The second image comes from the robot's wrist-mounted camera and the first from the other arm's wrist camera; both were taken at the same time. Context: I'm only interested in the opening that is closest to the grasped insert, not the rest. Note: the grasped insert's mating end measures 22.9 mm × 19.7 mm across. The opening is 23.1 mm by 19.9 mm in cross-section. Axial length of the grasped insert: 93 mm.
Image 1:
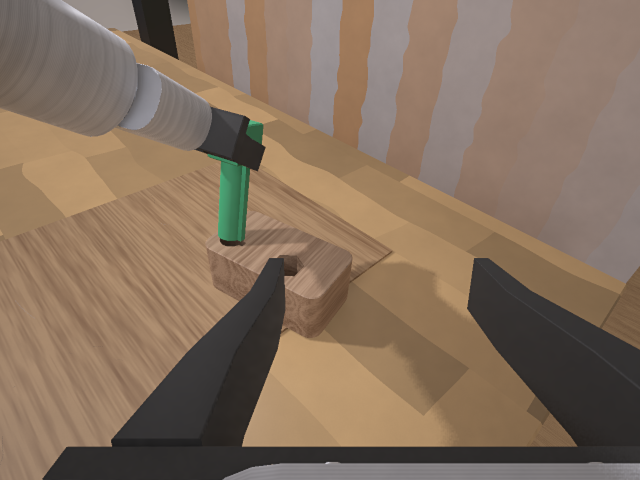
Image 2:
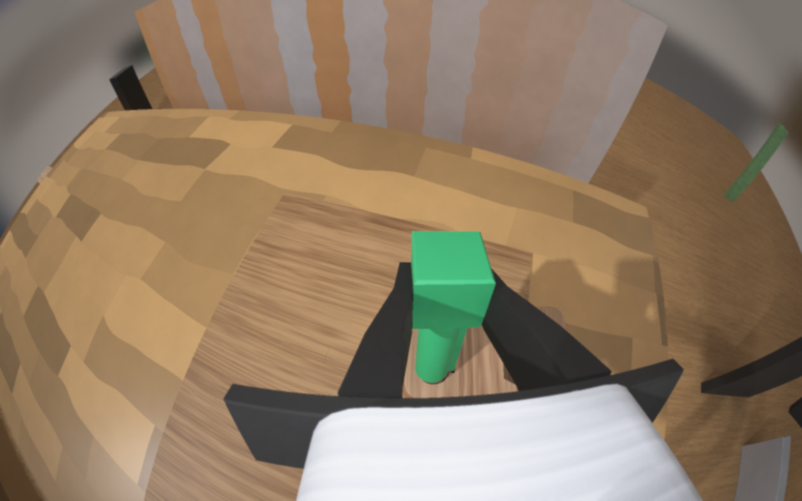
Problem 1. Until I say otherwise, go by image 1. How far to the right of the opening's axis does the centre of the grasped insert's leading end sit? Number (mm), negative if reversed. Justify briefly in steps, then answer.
Tip at [230, 236], opening at [232, 238]
Gap along the axis ≈ 2.5 mm
Pushed straight in, it lands at [230, 238]
Its miss has a component of 1.5 px to the left
Scale that way ≈ 1.24 px/mm
Offset = 1.5 / 1.24 = 1.2 mm
Answer: -1.2
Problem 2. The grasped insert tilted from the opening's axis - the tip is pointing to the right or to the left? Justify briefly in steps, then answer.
Tip at [230, 236]
50 mm back along its center line: [233, 177]
If it were straight, that would be at [223, 183]
The difference has a component of 11.3 px to the right
At about 1.36 px/mm, that's 11.3 / 1.36 = 8.3 mm
Its top leans asin(8.3 / 50) = 10° that way, so its tip points to the left
Answer: Left
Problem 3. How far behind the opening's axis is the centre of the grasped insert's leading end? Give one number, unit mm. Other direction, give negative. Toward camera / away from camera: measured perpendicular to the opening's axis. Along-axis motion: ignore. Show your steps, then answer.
Image 1: tip at [230, 236], opening at [232, 238]
Image 2: tip at [431, 368], opening at [433, 368]
Let g be the gap along the axis, d the offset away from image 1's camera, and s the offset to the right in image 1
s ≈ -1.2 mm
In image 1 it looks 2.5 mm out along the axis: 0.78 g + 0.63 d = 2.5
In image 2 it looks -1.2 mm across the axis (right is positive): -0.98 d + 0.2 s = -1.2
Solving: g = 2.4 mm, d = 1.0 mm
Answer: 1.0
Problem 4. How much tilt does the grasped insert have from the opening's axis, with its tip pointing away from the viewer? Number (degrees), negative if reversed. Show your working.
If it were straight, the grasped insert would be seen about 51° from end-on
It's seen about 64° from end-on
Its top leans 64 - 51 = 13° away from the viewer, so its tip points toward the viewer
Answer: -13
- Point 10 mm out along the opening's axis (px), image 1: [230, 229]
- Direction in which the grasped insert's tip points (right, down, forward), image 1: [-0.16, 0.89, 0.44]
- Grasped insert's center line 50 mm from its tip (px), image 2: [440, 321]
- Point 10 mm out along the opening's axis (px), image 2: [435, 365]
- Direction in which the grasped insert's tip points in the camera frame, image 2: [0.00, 0.74, 0.67]
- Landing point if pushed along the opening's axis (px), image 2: [431, 368]
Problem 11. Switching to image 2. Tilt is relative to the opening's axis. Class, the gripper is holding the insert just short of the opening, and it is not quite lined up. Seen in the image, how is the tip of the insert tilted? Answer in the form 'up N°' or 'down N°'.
down 15°
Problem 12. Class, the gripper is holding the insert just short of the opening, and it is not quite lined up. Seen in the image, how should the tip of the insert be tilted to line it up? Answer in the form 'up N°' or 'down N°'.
up 15°
